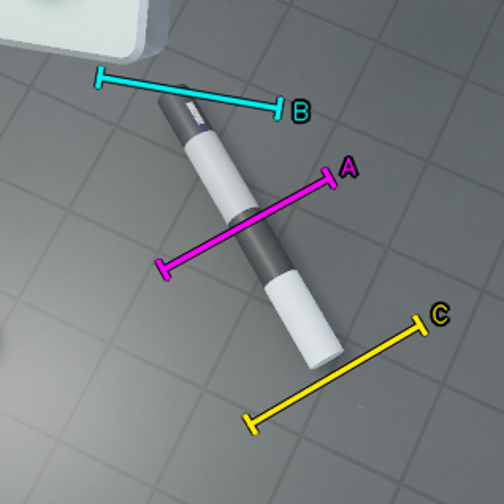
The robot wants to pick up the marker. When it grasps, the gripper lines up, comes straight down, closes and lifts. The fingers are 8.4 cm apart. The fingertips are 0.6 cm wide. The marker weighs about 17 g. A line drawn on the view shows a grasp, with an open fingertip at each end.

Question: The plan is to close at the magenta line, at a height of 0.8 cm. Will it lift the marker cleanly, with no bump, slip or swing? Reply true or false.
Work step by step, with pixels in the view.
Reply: Open fingertips: (163, 269) and (329, 178)
Way in: clear.
The fingers overlap it by 0.8 cm from their tips.
Width at the pads: 1.5 cm
Once gripped, the pads press on it about 5° from head-on.
Weight: about 17 g
Center of mass: (247, 223), 0.0 cm horizontally from the middle of where it's gripped
The pads can hold that.
Answer: true
